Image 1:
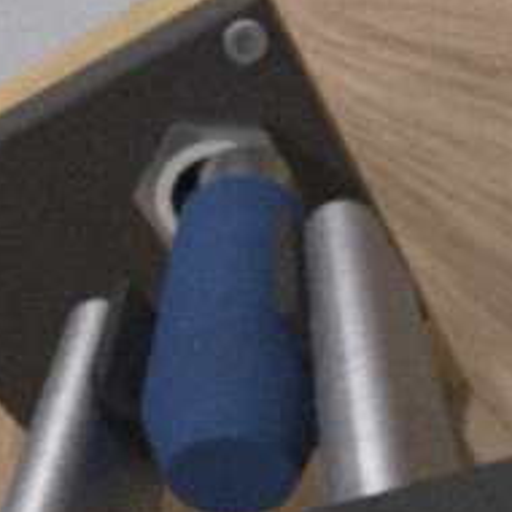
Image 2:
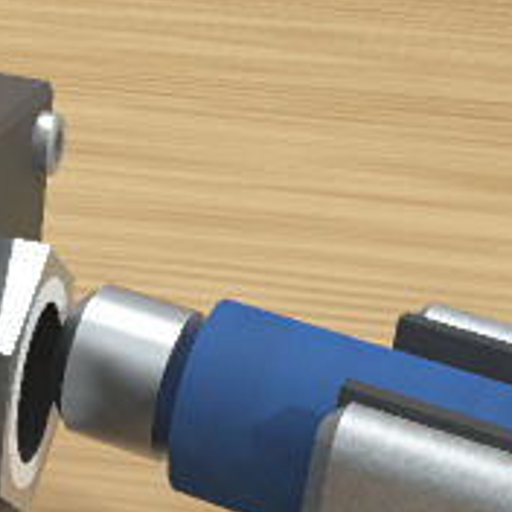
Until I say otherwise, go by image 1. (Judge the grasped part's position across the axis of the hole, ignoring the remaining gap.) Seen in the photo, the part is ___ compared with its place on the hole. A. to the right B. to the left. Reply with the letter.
A
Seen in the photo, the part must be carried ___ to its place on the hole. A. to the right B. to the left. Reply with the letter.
B
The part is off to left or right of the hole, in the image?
Right
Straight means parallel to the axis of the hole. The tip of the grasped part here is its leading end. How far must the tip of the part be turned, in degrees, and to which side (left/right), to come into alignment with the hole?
5 degrees, left
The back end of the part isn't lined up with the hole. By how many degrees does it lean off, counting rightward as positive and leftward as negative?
-5°
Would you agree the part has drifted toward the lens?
Yes
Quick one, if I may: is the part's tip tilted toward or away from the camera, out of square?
Toward
